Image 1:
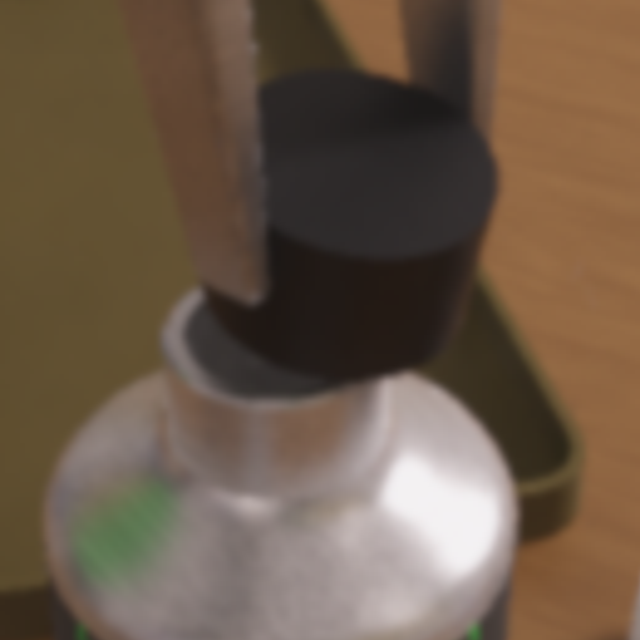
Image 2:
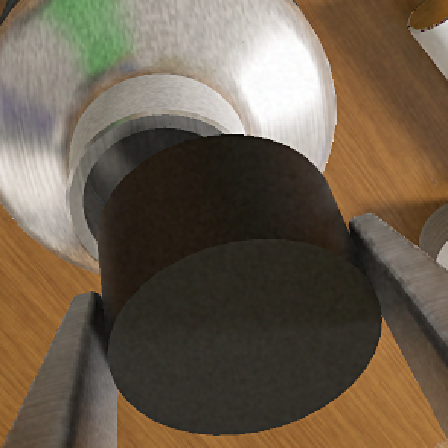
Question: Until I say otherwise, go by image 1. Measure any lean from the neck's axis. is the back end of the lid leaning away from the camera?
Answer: no

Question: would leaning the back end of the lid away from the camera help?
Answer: yes

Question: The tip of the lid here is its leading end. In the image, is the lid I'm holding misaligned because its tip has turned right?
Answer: No

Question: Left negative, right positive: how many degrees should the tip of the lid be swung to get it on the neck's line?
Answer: 8.8°

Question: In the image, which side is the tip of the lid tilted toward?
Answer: Left

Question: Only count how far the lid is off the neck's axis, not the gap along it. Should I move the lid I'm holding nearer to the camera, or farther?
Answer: I should move it nearer.

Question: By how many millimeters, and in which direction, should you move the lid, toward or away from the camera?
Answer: 1.9 mm toward the camera

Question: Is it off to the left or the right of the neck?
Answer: right

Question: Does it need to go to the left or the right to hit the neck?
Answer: left

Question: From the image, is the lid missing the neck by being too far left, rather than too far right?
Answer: No
